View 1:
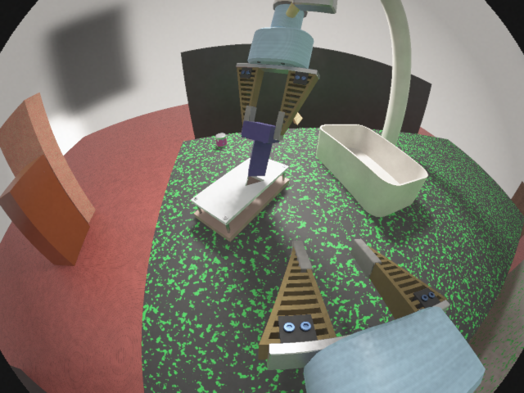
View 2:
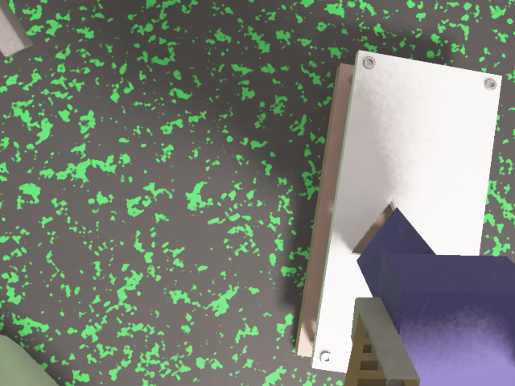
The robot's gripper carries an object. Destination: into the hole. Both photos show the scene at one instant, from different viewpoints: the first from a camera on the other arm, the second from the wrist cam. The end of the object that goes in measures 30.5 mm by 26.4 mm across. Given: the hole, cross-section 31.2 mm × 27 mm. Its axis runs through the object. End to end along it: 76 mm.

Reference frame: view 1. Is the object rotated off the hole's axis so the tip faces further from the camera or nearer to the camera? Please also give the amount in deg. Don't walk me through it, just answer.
17 degrees nearer
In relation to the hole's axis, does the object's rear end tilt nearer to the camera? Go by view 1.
no
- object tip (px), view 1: (253, 174)
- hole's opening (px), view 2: (387, 238)
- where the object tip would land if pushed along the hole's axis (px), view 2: (385, 242)
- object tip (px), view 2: (392, 243)
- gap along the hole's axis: 8.7 mm
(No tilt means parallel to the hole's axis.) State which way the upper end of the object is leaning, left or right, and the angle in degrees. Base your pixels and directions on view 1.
Right, 14 degrees
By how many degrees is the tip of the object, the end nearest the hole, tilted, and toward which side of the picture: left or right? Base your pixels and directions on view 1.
14° to the left
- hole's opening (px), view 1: (252, 179)
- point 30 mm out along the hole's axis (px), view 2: (412, 241)
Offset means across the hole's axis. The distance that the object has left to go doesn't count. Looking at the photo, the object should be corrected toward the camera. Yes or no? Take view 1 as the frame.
Yes
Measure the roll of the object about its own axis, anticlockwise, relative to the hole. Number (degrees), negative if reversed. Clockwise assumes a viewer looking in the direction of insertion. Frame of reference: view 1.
8
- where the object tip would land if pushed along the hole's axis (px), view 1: (253, 178)
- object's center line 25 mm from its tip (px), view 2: (409, 270)
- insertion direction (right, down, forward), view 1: [0.02, 0.72, 0.69]
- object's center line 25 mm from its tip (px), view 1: (256, 158)
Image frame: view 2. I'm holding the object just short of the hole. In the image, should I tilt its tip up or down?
Down
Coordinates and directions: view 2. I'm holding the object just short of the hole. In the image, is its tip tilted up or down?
Up
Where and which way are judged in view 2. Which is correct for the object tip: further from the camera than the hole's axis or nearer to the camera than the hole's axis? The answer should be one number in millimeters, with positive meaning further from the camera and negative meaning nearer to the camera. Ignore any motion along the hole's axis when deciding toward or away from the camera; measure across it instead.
-0.5
